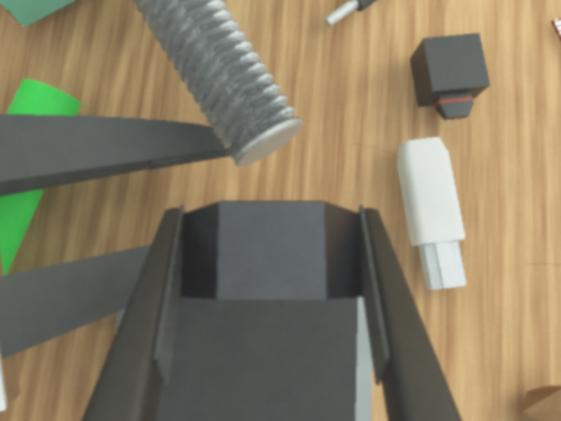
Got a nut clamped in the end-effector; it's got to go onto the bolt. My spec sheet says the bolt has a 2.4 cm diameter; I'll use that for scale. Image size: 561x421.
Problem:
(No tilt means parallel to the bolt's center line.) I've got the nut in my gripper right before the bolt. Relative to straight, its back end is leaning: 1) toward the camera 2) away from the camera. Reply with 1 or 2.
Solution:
1
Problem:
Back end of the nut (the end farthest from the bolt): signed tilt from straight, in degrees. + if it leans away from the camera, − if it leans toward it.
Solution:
-5.4°
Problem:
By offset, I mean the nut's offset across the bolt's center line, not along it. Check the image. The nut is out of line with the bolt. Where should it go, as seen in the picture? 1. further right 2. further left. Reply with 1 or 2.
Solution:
1
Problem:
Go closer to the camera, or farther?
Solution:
Farther.
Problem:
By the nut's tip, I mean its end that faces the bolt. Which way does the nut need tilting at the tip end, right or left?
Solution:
Left
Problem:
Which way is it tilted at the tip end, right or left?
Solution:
right
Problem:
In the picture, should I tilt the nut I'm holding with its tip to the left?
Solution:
Yes
